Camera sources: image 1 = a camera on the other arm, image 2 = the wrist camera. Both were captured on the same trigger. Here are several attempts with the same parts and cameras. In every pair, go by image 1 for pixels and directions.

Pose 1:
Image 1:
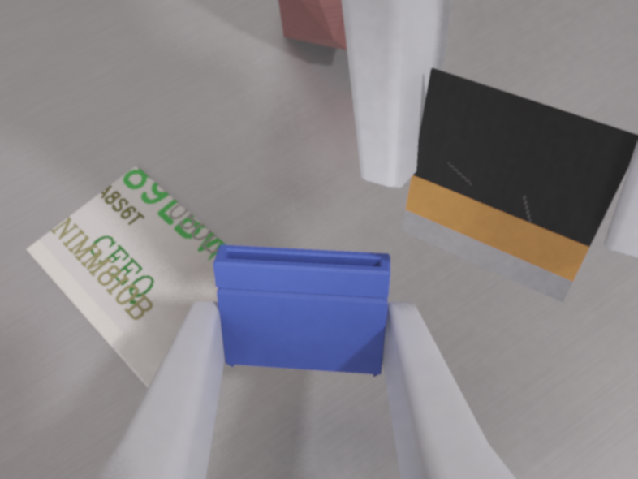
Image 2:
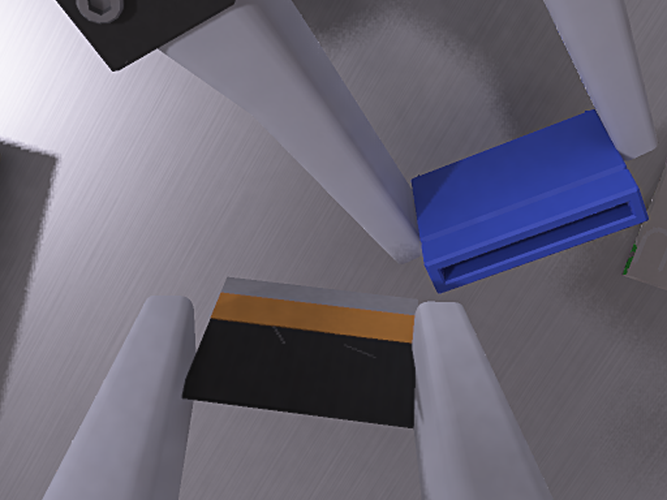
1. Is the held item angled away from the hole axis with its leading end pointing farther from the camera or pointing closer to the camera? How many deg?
Farther, 9°

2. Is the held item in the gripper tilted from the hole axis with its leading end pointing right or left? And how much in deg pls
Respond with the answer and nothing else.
Left, 3°

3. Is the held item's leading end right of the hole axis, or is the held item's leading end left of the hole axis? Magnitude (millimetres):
Right, 25.4 mm

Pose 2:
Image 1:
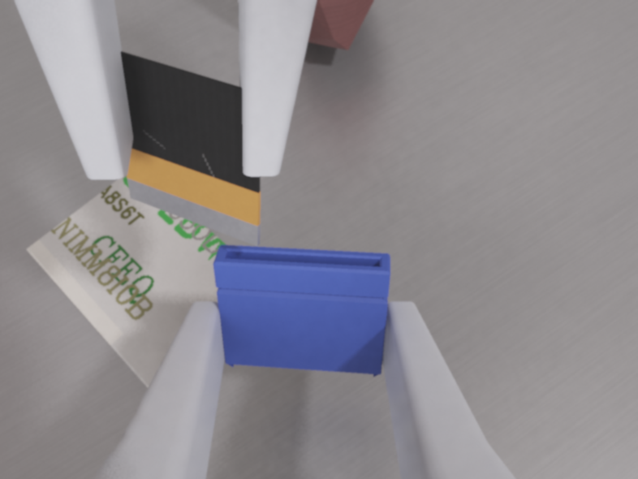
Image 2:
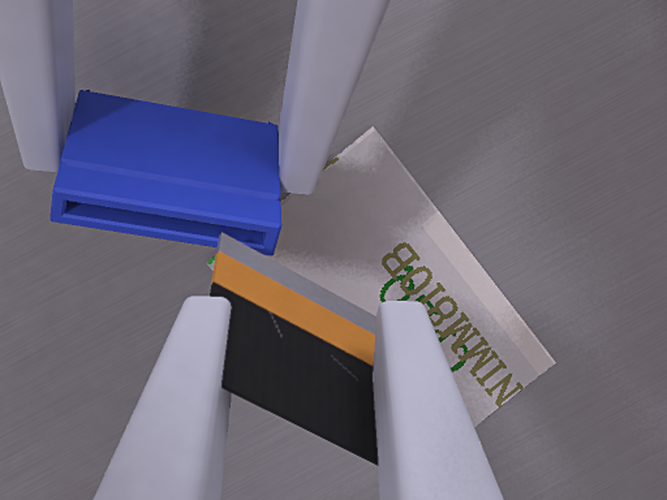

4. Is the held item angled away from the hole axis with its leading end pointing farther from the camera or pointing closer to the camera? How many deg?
Farther, 7°

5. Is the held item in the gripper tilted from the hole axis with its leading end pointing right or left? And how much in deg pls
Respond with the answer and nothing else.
Left, 3°

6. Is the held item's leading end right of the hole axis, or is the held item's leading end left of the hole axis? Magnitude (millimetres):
Left, 16.4 mm
